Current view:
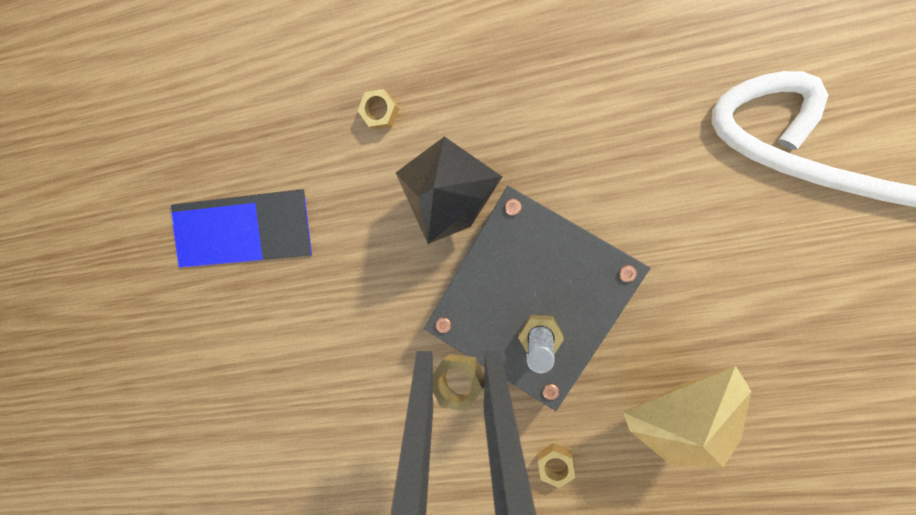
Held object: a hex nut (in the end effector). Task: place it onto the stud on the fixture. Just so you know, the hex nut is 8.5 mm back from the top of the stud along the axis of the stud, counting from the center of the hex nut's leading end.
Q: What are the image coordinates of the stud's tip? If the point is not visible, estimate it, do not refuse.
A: (540, 360)
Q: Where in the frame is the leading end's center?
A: (461, 378)
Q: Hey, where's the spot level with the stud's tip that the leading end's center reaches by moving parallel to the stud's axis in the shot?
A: (466, 368)
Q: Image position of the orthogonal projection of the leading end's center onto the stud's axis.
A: (540, 369)
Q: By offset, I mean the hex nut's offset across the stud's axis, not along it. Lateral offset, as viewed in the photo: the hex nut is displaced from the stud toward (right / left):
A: Left
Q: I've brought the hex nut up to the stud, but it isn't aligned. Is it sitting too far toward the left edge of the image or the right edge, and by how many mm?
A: The left edge, 20 mm
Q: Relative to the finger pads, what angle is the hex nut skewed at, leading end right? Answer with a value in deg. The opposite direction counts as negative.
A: 16
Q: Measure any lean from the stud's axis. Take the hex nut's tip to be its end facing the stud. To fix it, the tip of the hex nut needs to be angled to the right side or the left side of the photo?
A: It needs to be angled to the left side.
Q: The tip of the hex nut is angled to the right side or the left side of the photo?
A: It is angled to the right side.
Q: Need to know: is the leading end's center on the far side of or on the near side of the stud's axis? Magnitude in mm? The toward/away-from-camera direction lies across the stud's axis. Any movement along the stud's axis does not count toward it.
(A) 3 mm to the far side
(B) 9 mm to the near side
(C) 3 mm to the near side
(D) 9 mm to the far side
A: D
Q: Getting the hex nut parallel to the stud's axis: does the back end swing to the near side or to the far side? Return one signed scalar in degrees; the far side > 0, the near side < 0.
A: 1
